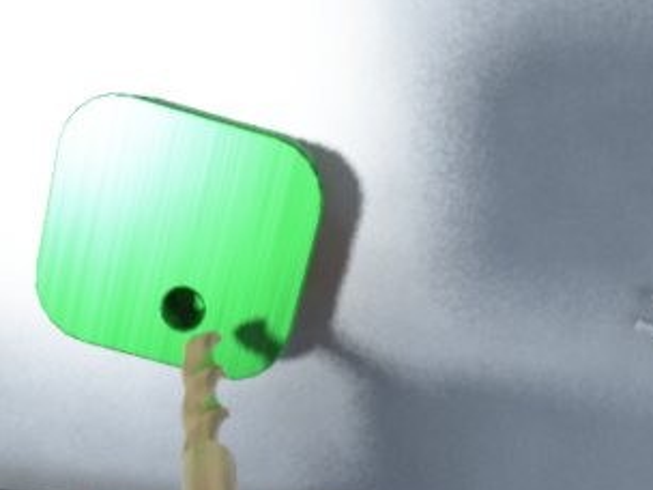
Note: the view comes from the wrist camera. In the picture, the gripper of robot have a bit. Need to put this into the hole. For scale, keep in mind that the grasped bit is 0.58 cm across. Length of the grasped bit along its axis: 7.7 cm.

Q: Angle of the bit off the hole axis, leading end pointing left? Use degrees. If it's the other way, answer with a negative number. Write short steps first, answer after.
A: Leading end at x=203, y=341
30 mm back along its center line: x=206, y=422
If it were straight, that would be at x=181, y=388
The difference has a component of 23.2 px right
At about 8.69 px/mm, that's 23.2 / 8.69 = 2.7 mm
Its back end leans asin(2.7 / 30) = 5° that way, so its leading end points left
Final answer: 5
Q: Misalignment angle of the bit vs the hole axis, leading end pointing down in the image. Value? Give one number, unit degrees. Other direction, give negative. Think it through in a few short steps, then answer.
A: Leading end at x=203, y=341
30 mm back along its center line: x=206, y=422
If it were straight, that would be at x=181, y=388
The difference has a component of 34.1 px down in the image
At about 8.61 px/mm, that's 34.1 / 8.61 = 4.0 mm
Its back end leans asin(4.0 / 30) = 8° that way, so its leading end points up in the image
Final answer: -8
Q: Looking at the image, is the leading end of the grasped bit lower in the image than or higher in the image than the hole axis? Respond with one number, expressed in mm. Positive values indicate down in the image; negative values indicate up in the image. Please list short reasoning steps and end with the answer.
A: Leading end at x=203, y=341, hole at x=182, y=309
Gap along the axis ≈ 23.7 mm
Pushed straight in, it lands at x=215, y=314
Its miss has a component of 5.6 px down in the image
Scale that way ≈ 6.58 px/mm
Offset = 5.6 / 6.58 = 0.9 mm
Final answer: 0.9
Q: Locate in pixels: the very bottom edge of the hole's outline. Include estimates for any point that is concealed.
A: x=183, y=329
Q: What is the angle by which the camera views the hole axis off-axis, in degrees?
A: 10
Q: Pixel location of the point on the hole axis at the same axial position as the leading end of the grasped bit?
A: x=166, y=335
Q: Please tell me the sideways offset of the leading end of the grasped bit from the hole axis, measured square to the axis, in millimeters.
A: 5.1
